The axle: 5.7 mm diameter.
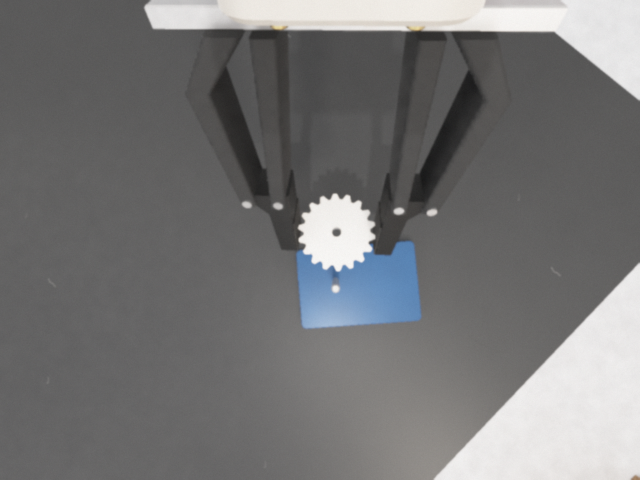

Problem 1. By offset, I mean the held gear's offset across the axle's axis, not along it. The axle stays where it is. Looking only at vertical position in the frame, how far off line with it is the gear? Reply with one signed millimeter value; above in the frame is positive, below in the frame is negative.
+36.1 mm
